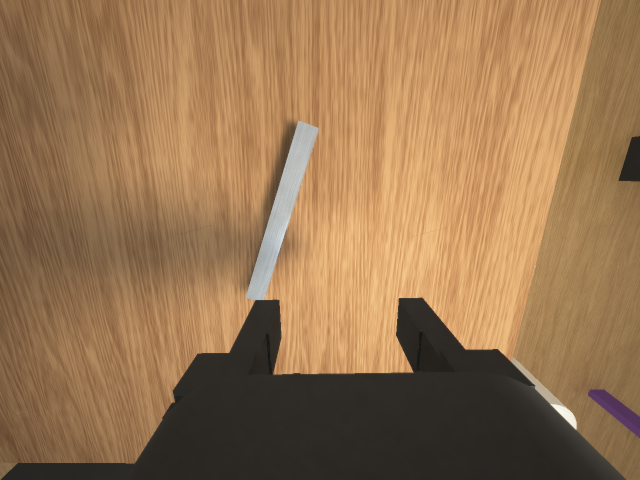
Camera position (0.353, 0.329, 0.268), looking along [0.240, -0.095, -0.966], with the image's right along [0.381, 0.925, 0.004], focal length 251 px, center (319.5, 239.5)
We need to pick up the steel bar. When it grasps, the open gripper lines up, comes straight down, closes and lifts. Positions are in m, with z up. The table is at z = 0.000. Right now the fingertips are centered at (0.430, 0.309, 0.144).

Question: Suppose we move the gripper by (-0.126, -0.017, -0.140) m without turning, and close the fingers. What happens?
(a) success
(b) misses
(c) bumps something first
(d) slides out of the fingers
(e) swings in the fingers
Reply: c
